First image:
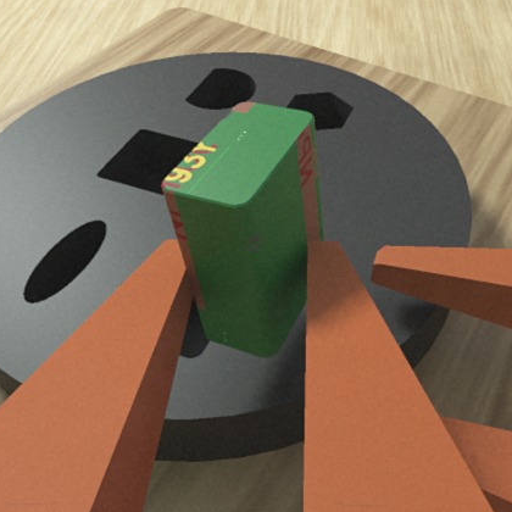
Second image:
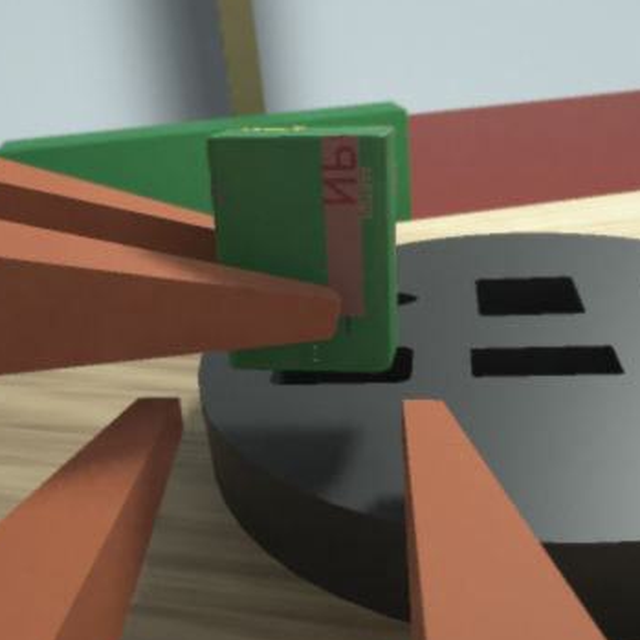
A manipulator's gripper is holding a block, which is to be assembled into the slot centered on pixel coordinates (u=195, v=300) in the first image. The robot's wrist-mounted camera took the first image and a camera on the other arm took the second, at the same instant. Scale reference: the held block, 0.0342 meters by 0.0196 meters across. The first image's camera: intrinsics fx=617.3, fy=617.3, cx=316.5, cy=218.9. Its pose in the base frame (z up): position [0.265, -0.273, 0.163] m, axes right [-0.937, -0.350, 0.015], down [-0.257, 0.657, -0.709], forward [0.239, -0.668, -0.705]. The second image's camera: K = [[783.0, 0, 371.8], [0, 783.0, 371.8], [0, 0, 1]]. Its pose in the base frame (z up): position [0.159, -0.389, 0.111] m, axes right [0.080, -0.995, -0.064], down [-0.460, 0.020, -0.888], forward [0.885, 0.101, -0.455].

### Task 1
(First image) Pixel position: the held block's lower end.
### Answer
(268, 298)

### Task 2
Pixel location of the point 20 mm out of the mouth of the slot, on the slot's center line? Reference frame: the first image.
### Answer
(185, 252)

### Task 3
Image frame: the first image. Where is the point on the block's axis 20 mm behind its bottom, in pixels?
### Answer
(258, 240)

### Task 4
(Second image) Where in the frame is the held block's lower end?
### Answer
(315, 355)

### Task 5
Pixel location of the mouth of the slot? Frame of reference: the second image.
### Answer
(343, 365)

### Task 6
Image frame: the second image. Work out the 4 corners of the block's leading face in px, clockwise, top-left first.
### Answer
(250, 338), (398, 341), (389, 373), (224, 369)

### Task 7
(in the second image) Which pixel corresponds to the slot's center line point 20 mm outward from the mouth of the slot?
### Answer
(336, 290)

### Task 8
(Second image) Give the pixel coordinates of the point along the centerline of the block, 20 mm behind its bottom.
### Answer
(310, 264)

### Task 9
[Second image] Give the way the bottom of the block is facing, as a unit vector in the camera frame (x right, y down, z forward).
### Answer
[0.03, 0.93, 0.37]

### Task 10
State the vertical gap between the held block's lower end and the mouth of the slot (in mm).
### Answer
15

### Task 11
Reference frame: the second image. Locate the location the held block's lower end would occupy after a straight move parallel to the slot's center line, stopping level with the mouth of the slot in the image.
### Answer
(321, 413)

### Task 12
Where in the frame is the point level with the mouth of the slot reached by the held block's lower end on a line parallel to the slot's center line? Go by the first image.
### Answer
(270, 331)

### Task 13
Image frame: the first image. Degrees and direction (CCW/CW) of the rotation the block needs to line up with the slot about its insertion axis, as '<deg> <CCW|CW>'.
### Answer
3 CCW

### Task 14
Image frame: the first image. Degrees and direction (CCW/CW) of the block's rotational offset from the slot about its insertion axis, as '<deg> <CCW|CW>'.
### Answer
3 CW

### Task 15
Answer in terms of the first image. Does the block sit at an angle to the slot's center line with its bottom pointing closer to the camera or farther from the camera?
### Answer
Closer

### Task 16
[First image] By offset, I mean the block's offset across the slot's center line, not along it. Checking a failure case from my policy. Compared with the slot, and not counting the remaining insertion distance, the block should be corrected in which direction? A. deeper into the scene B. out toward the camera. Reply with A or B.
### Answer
A

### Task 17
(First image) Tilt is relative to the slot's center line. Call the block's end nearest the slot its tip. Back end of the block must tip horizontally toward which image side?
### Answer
Right

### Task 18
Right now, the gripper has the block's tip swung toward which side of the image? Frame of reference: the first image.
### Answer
Right

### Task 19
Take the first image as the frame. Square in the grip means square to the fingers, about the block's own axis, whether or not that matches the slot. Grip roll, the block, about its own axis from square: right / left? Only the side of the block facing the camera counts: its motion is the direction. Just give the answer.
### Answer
Left

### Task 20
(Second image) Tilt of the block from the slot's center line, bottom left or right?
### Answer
Left

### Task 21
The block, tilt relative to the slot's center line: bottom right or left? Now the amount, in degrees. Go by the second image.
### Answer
3 degrees left

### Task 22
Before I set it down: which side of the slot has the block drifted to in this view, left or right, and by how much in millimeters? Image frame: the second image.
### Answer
Left, 6 millimeters
